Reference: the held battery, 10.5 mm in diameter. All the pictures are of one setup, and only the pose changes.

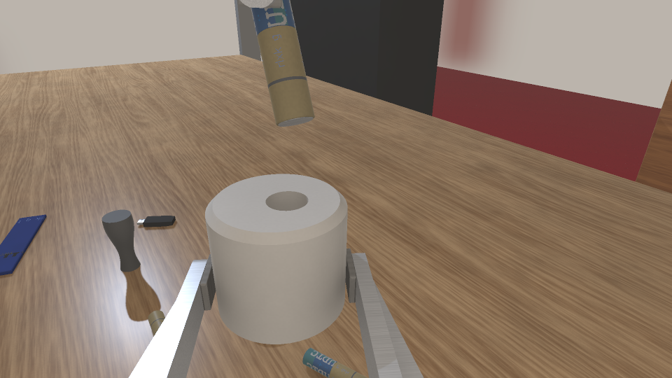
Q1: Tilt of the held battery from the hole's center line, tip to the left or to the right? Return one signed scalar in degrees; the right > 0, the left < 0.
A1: 10
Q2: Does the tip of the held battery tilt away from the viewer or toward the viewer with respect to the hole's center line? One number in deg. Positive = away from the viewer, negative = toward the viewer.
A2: -26
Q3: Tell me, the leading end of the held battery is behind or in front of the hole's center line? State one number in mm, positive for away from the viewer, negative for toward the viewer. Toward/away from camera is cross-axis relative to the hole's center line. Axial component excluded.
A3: -6.5
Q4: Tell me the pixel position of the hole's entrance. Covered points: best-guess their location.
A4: [287, 200]
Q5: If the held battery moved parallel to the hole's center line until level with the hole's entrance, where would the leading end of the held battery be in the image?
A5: [298, 210]
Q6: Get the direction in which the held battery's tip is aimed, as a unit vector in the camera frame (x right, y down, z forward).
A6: [0.21, 0.98, 0.02]

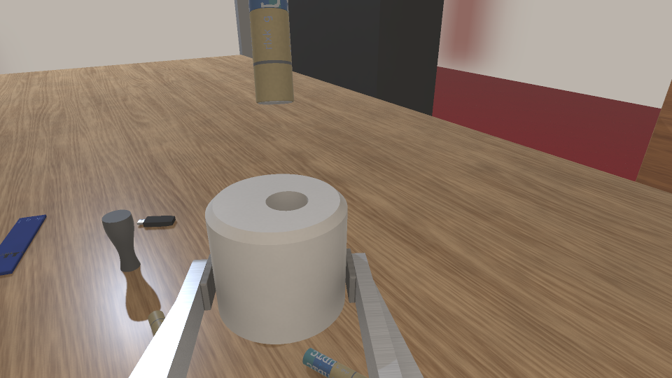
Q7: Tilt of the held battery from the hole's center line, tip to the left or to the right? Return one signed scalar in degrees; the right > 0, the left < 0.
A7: 1
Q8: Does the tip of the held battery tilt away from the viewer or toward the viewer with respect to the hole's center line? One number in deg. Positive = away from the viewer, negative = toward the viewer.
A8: -18
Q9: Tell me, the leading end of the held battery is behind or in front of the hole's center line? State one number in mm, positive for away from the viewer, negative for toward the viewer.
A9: 1.6
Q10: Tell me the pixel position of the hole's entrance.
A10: [287, 200]
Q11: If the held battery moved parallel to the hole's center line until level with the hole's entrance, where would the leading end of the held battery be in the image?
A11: [280, 198]
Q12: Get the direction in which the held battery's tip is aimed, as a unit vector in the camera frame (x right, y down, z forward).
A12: [0.05, 0.99, 0.14]

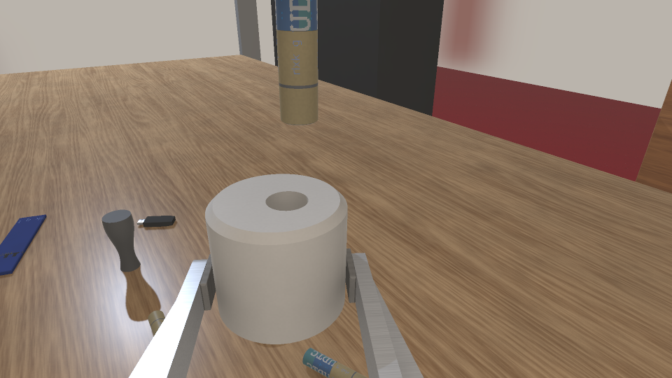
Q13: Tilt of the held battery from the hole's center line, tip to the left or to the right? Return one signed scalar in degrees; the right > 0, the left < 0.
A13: 0
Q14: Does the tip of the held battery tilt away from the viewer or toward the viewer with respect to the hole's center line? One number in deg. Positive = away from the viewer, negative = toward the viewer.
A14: 0
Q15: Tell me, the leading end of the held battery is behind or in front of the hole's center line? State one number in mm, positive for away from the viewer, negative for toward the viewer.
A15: -0.6
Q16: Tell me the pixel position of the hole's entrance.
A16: [287, 200]
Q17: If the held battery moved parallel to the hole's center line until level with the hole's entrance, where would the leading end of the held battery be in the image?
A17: [301, 200]
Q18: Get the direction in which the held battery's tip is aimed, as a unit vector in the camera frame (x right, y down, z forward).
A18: [-0.01, 0.90, 0.44]

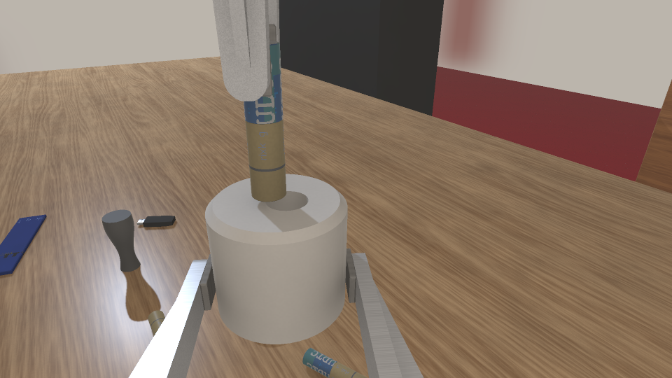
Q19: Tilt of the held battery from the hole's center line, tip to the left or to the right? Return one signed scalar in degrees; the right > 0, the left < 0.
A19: 0
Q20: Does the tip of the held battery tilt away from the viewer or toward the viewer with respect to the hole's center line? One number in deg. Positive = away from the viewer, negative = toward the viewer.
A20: 0
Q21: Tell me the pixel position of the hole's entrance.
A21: [287, 200]
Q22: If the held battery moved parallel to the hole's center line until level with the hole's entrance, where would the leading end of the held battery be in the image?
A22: [269, 200]
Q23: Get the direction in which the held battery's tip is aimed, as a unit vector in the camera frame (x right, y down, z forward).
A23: [-0.01, 0.90, 0.44]

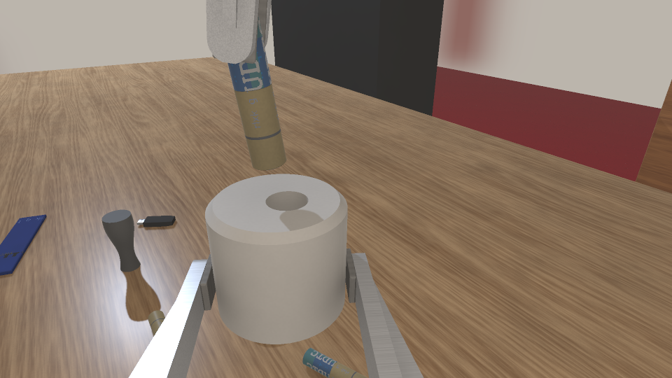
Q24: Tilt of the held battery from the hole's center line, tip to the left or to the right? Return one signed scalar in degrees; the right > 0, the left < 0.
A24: 8
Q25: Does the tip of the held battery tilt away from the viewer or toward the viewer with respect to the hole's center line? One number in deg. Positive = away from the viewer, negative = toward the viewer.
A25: 2
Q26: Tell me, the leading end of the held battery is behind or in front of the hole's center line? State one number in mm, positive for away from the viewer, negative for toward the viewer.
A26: 4.7
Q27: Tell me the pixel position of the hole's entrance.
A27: [287, 200]
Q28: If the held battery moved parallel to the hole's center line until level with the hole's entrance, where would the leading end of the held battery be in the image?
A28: [271, 194]
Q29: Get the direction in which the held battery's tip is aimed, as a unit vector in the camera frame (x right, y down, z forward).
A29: [0.12, 0.87, 0.48]

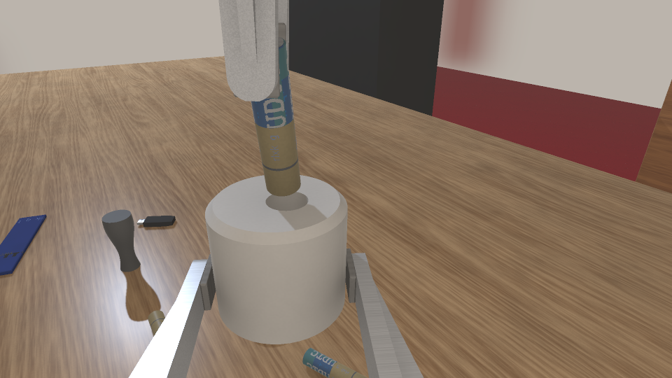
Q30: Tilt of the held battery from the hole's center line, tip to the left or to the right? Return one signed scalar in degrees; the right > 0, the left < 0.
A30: 4
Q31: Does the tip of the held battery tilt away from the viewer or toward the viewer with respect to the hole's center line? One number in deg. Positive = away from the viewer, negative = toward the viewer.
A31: 14
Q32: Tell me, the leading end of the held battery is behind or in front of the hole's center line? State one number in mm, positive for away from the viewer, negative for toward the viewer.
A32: 1.3
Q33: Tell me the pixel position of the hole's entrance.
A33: [287, 200]
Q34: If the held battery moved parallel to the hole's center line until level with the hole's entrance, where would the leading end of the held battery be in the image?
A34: [284, 198]
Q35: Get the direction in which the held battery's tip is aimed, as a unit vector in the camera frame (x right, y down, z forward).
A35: [0.02, 0.76, 0.65]

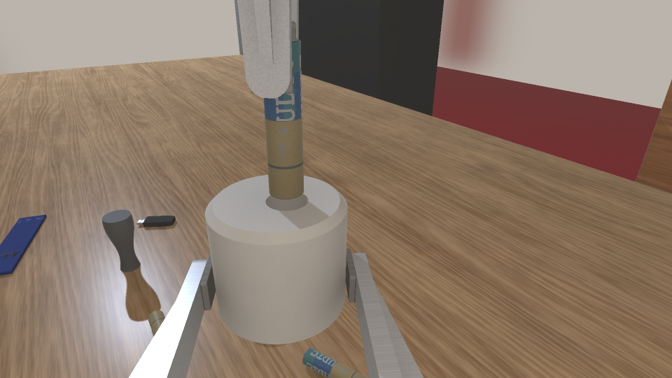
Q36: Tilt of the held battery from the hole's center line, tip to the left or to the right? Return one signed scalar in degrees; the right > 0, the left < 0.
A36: 0
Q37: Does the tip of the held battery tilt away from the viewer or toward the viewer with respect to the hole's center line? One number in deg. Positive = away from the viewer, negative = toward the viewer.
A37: 0
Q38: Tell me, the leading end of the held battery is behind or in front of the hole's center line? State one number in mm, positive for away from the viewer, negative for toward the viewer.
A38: 0.0
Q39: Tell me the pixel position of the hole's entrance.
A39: [287, 200]
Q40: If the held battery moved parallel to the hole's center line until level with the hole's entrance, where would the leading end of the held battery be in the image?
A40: [287, 200]
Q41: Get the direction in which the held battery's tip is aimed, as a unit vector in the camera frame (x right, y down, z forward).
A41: [-0.01, 0.90, 0.44]
